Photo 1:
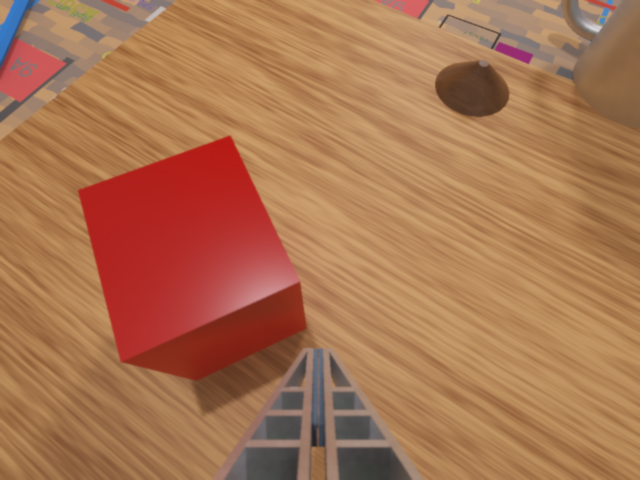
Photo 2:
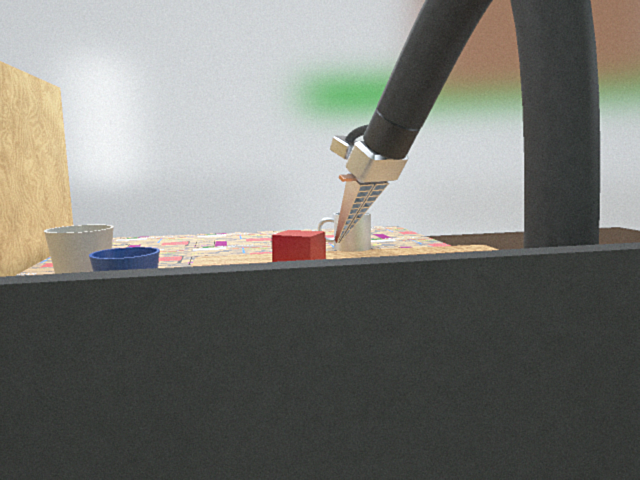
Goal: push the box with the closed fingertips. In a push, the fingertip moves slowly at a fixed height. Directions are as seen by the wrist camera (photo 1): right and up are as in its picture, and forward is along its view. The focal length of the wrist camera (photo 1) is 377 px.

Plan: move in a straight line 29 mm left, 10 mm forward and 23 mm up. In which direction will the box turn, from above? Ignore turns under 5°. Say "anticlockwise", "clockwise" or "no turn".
no turn

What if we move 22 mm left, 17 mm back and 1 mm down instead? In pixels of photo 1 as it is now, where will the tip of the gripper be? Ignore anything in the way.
(245, 378)
